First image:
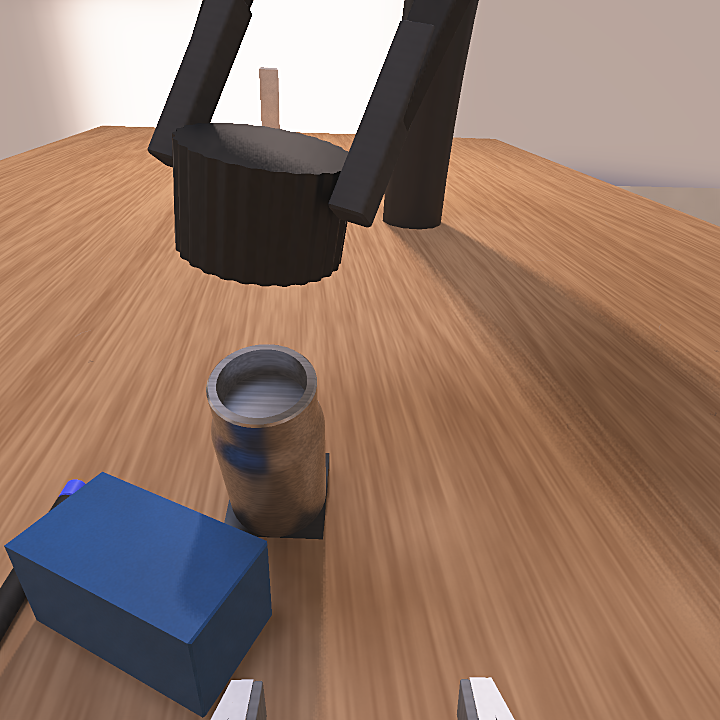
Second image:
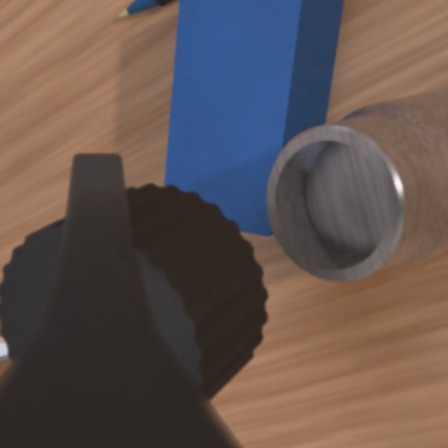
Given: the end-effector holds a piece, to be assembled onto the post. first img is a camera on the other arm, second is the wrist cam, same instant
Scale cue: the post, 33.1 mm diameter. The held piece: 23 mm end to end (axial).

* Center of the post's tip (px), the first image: (262, 381)
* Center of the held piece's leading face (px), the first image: (260, 248)
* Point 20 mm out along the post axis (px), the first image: (254, 333)
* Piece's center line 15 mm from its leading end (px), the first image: (265, 183)
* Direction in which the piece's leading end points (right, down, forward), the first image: [-0.17, 0.82, 0.55]
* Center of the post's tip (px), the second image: (328, 206)
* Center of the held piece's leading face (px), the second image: (166, 290)
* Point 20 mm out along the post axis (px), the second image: (267, 227)
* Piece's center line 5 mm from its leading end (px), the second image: (151, 300)
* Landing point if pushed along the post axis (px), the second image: (329, 229)
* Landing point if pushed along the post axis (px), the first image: (277, 385)

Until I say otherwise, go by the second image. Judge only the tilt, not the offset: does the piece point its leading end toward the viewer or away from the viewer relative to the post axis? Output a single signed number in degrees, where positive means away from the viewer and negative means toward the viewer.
+12

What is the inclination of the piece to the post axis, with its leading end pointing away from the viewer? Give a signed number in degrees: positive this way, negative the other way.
+12

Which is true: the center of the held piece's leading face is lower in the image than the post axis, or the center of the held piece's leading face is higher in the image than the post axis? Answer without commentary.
Lower

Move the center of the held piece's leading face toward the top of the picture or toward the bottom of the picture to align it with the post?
Up

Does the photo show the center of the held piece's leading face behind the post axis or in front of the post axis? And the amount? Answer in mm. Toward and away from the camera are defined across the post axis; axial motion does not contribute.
1.5 mm behind

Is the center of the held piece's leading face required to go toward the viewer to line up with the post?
Yes

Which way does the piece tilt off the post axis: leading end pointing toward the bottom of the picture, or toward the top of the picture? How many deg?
9 degrees up

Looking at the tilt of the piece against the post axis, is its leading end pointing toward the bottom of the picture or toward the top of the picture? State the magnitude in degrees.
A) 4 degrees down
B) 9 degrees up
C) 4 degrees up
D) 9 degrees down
B
